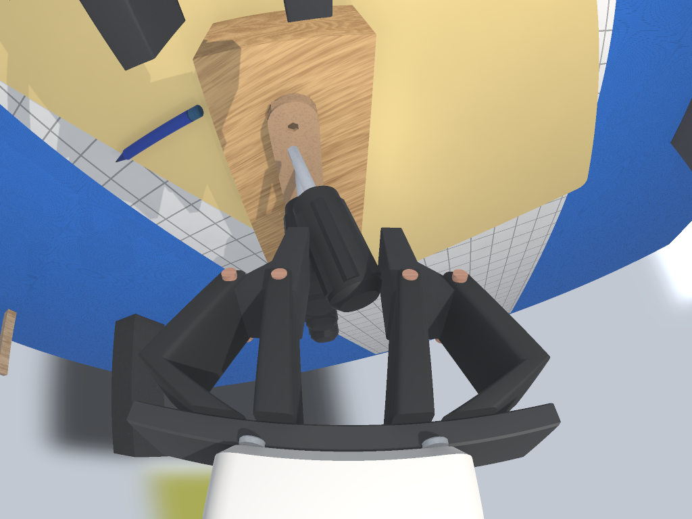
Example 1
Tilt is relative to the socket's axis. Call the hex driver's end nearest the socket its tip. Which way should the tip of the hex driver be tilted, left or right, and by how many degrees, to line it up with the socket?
Right, 12 degrees
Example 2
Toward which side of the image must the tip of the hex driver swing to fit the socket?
Right
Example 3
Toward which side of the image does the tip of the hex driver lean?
Left
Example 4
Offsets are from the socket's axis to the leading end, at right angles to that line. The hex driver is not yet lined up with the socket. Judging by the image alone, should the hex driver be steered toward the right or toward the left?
Toward the right
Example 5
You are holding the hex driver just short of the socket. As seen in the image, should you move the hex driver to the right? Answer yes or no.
Yes
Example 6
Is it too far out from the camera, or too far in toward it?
Too far out from the camera, 2.0 mm.
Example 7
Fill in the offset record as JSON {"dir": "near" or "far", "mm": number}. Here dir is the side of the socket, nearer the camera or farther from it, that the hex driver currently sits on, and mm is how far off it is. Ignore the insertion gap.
{"dir": "far", "mm": 2.0}
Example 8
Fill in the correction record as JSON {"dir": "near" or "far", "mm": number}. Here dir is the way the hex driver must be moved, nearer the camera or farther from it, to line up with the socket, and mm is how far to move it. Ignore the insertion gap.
{"dir": "near", "mm": 2.0}
